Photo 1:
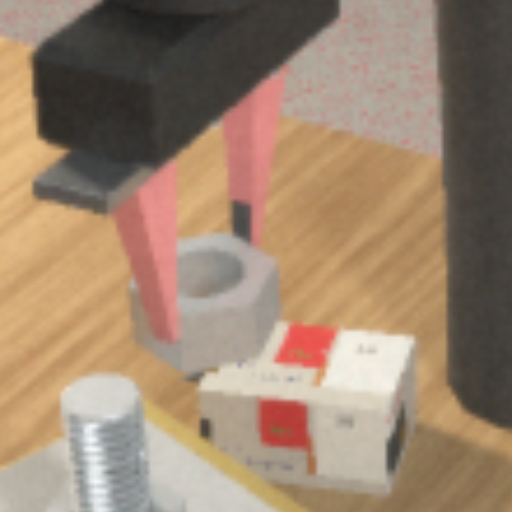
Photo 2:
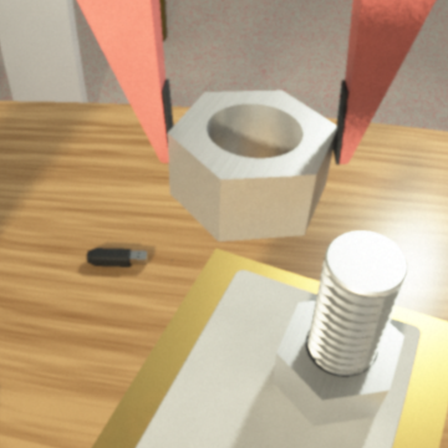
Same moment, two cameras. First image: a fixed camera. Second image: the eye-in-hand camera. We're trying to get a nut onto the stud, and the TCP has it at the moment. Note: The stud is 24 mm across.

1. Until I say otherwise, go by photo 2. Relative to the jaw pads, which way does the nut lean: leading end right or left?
Left
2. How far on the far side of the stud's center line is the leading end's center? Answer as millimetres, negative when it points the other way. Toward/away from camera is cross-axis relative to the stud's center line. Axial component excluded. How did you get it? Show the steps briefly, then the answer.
Photo 2: leading end at [249, 189], stud at [367, 259]
Photo 1: leading end at [208, 329], stud at [101, 395]
Let g be the gap along the axis, d the offset away from photo 2's camera, and s the offset to the right in photo 2
s ≈ -34.8 mm
In photo 2 it looks 9.9 mm out along the axis: 0.69 g + 0.71 d + 0.13 s = 9.9
In photo 1 it looks 15.9 mm out along the axis: 0.82 g - 0.41 d - 0.41 s = 15.9
Solving: g = 8.2 mm, d = 12.4 mm
=> 12.4
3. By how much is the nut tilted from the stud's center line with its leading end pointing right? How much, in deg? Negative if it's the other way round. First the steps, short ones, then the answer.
Leading end at [249, 189]
20 mm back along its center line: [255, 130]
If it were straight, that would be at [252, 130]
The difference has a component of 3.0 px right
At about 3.9 px/mm, that's 3.0 / 3.9 = 0.8 mm
Its top leans asin(0.8 / 20) = 2° that way, so its leading end points left
=> -2
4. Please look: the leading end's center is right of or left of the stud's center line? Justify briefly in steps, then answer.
Leading end at [249, 189], stud at [367, 259]
Gap along the axis ≈ 8.1 mm
Pushed straight on, it lands at [248, 210]
Its miss has a component of 124.9 px left
Scale that way ≈ 3.59 px/mm
Offset = 124.9 / 3.59 = 34.8 mm
=> Left
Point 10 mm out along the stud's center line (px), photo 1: [98, 367]
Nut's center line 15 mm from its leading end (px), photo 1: [204, 288]
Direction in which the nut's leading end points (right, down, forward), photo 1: [0.03, 0.83, 0.56]
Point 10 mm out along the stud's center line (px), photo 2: [374, 233]
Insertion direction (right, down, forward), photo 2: [-0.04, 0.71, 0.70]
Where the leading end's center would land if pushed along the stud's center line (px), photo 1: [209, 352]
